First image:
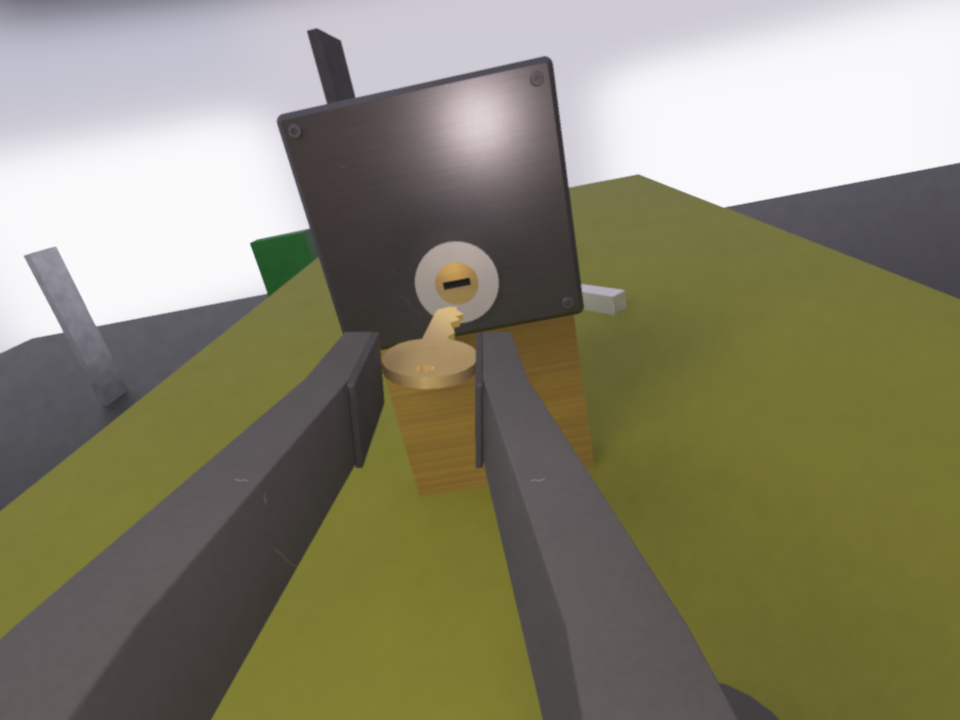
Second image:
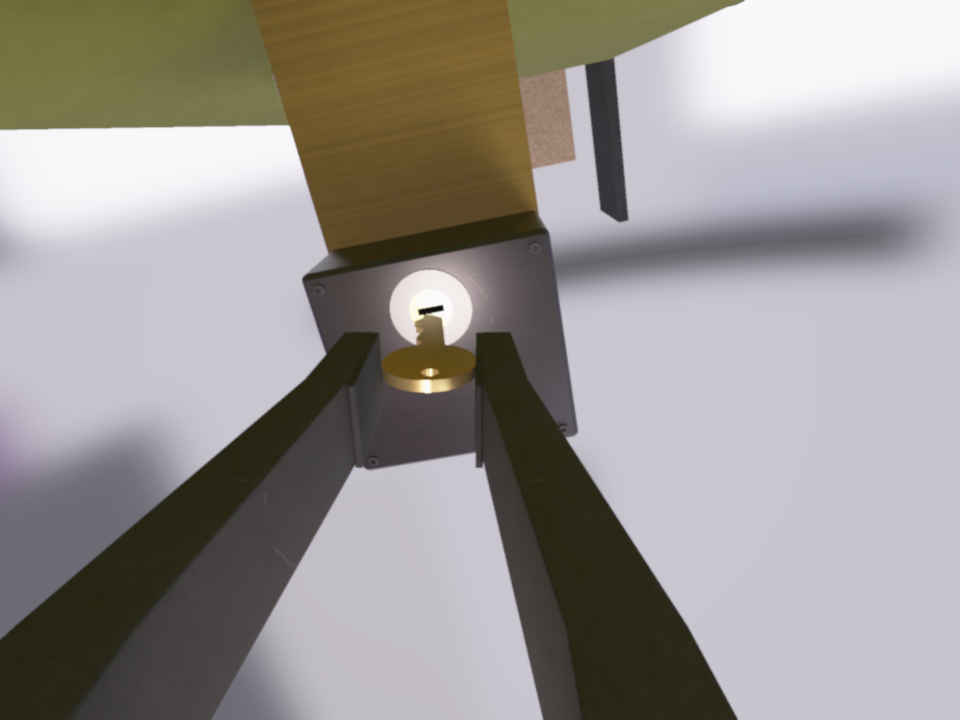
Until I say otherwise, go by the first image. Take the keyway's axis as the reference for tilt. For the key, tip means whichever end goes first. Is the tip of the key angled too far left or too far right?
Too far right
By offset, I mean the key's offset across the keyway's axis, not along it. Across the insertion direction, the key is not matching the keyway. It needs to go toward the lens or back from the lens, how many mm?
Toward the lens, 3.4 mm.
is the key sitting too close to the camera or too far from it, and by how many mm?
too far from the camera, 3.4 mm
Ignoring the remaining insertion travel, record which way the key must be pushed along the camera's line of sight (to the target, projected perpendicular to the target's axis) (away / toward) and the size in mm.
Toward, 3.4 mm
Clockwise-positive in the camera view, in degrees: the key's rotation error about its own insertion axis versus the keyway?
11°
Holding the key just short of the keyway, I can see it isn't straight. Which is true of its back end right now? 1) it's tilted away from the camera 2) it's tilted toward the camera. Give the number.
1
